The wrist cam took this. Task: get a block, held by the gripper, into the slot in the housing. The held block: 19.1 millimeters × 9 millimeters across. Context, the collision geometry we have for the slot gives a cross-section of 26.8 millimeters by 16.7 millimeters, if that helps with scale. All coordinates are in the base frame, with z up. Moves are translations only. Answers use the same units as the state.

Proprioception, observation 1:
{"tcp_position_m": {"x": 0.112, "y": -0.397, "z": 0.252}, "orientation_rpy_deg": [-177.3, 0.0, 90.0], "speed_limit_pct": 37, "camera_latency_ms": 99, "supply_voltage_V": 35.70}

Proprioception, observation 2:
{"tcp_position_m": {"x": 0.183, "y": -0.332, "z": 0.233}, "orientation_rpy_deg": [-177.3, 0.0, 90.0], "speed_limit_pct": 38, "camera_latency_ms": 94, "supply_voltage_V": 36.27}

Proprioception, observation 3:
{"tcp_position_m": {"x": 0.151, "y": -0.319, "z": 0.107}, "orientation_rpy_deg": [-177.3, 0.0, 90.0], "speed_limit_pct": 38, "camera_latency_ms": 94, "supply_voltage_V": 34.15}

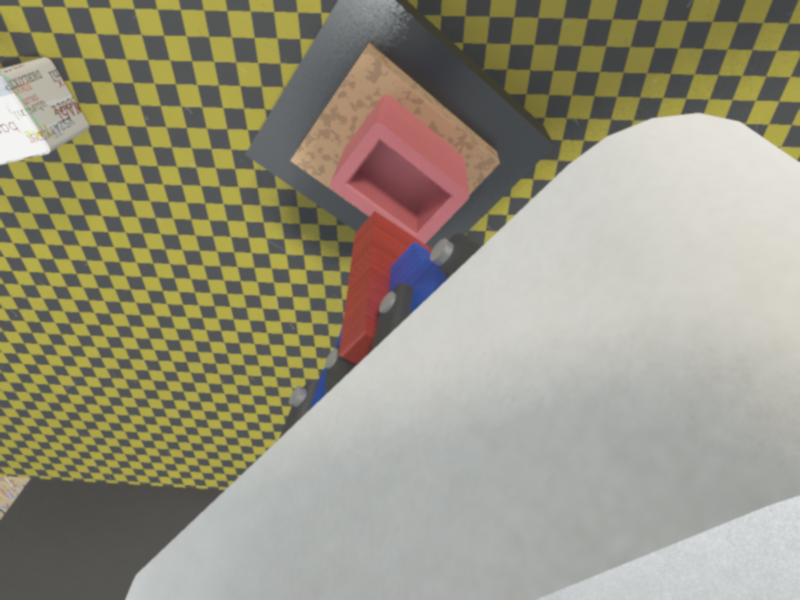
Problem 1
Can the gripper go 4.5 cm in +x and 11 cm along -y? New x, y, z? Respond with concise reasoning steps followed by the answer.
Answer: Now at {"x": 0.151, "y": -0.319, "z": 0.107}
Move by {"x": 0.045, "y": -0.110, "z": 0.000}
x: 0.151 + 0.045 = 0.196
y: -0.319 - 0.110 = -0.429
z: 0.107 + 0.000 = 0.107
So: {"x": 0.196, "y": -0.429, "z": 0.107}
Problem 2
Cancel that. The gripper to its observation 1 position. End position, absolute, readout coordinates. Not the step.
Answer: {"x": 0.112, "y": -0.397, "z": 0.252}
